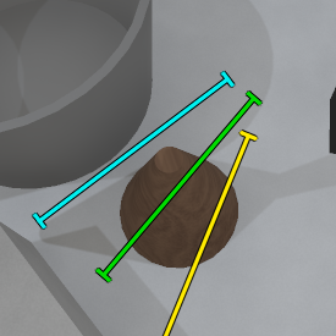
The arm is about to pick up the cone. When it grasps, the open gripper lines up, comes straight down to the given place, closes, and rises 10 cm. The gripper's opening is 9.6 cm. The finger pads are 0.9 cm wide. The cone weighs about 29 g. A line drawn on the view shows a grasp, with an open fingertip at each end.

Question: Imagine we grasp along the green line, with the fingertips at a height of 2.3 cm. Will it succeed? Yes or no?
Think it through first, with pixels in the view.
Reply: Open fingertips: (103, 275) and (253, 98)
Way in: clear.
The fingers overlap it by 3.2 cm from their tips.
Width at the pads: 3.4 cm
Once gripped, the pads press on it about 20° from head-on.
Weight: about 29 g
Center of mass: (176, 196), 0.0 cm horizontally from the middle of where it's gripped
The pads can hold that.
Answer: Yes
